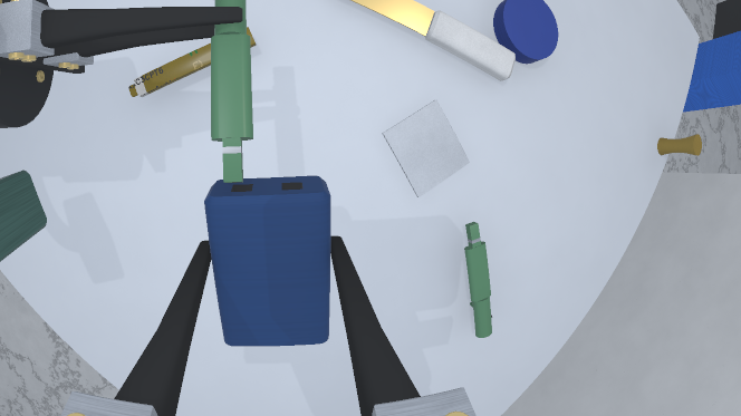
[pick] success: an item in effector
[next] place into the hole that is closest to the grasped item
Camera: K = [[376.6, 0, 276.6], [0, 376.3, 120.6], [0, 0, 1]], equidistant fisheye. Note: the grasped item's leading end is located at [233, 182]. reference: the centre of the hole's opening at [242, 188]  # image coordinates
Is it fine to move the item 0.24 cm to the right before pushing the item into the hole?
Not yet. Tilt the item's tail end 2.5 degrees to the left and 21.3 degrees toward the viewer, pivoting on its tip. Roll it 2.7 degrees clockwise, as seen from its tail end. Then make that move, and slide it straight in.

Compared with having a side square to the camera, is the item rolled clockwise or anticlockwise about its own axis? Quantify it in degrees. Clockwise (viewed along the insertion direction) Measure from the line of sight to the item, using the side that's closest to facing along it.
Hard to tell from this view: somewhere between 24.0 degrees clockwise and 5.0 degrees anticlockwise. A closer look or another angle would help.

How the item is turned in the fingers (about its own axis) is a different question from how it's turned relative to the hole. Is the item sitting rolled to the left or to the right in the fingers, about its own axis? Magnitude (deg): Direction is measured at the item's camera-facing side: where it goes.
Hard to tell from this view: somewhere between 23.0 degrees left and 6.0 degrees right. A closer look or another angle would help.
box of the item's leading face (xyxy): [223, 181, 243, 183]
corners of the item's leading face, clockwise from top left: [223, 182], [242, 181], [243, 182], [225, 183]
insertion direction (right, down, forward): [0.05, 0.98, 0.17]
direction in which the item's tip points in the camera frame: [0.05, 0.98, -0.20]
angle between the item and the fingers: 90.8 degrees
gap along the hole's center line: 0.19 cm
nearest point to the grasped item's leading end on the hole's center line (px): [241, 182]
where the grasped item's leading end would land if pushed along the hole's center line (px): [234, 188]
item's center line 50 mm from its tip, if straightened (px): [222, 15]
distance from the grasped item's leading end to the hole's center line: 0.25 cm
